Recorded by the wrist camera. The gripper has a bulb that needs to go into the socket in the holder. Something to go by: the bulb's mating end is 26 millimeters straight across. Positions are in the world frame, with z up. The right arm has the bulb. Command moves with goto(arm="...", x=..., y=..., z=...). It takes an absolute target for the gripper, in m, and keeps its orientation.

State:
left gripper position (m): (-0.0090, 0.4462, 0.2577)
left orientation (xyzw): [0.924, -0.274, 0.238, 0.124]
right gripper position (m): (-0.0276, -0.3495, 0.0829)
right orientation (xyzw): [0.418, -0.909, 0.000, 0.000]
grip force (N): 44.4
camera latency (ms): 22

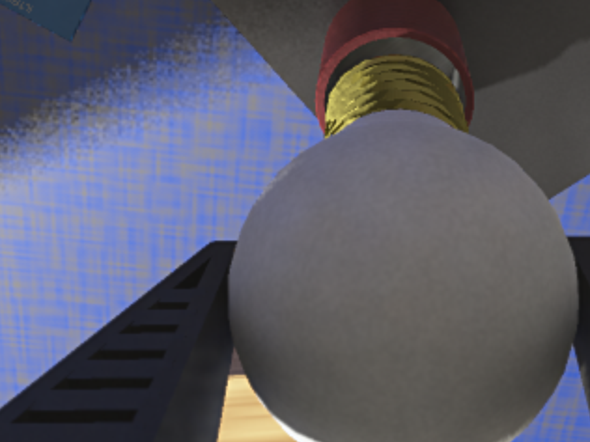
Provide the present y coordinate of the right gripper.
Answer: -0.3495 m
